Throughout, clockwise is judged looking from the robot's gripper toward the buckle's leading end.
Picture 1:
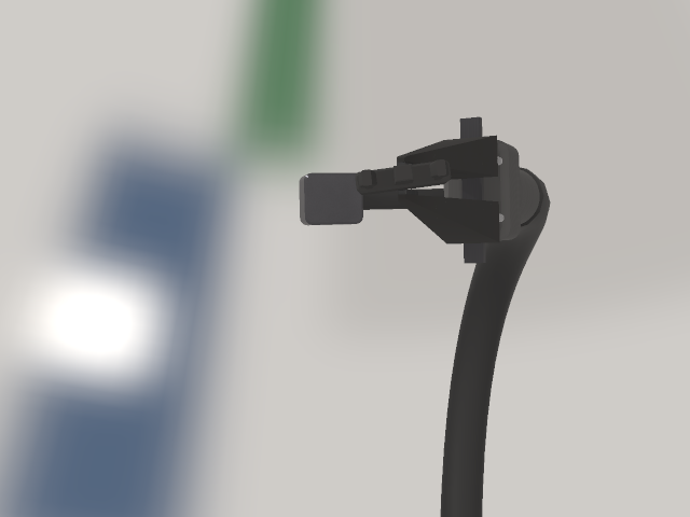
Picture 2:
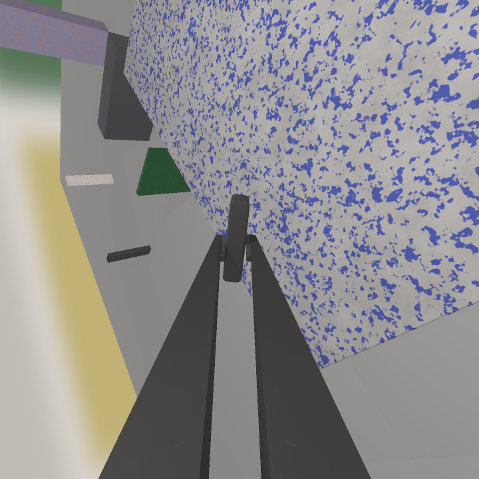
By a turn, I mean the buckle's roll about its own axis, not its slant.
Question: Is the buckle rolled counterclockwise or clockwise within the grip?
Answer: Clockwise
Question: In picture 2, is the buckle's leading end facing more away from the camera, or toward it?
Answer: Away
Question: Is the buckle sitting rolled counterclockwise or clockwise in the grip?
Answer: Clockwise
